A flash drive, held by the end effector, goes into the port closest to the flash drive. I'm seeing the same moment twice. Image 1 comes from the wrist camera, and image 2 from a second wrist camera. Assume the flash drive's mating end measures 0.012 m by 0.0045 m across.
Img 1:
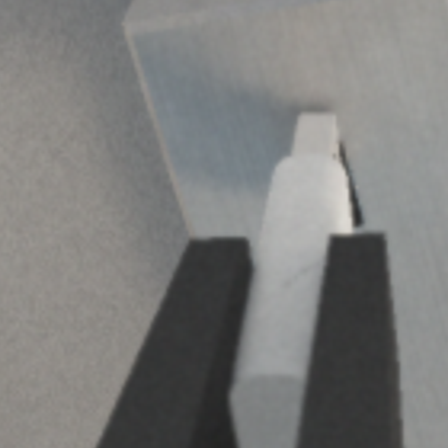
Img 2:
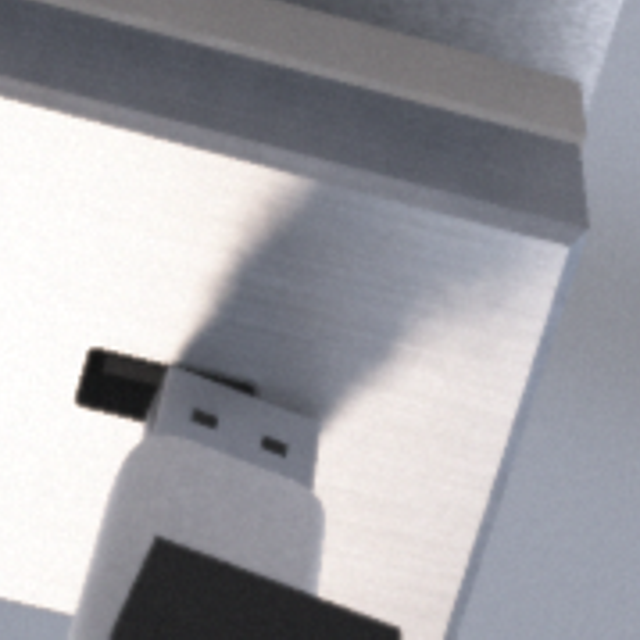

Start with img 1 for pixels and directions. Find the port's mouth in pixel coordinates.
[333, 187]

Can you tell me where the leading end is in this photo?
[321, 155]

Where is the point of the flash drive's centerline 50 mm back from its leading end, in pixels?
[284, 415]

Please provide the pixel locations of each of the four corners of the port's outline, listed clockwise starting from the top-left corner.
[301, 147], [341, 141], [365, 225], [325, 231]

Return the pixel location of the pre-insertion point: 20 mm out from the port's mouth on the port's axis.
[322, 276]

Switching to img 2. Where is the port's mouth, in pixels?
[164, 395]

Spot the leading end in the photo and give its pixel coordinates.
[235, 418]

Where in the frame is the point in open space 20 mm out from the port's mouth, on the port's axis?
[125, 548]

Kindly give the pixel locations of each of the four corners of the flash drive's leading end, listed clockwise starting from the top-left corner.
[170, 362], [323, 422], [299, 474], [146, 414]

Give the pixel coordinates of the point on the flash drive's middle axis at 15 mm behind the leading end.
[212, 531]

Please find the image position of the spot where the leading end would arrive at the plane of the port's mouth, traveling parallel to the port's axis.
[236, 411]

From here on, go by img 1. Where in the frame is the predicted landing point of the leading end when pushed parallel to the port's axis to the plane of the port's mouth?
[322, 151]

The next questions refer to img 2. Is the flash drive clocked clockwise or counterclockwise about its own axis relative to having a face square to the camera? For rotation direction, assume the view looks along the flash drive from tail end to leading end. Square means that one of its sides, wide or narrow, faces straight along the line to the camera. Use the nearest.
Clockwise

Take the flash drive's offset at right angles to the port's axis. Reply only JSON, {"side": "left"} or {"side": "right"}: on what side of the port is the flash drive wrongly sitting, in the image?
{"side": "right"}

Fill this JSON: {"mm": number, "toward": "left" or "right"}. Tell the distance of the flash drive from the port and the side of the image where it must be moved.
{"mm": 5.3, "toward": "left"}

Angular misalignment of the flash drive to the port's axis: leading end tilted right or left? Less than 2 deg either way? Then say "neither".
neither

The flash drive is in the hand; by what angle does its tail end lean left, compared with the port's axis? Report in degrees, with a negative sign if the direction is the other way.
0

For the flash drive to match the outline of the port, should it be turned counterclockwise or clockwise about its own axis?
Counterclockwise

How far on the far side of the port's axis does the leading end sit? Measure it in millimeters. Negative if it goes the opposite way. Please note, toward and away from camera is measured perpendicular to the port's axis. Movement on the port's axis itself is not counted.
0.2
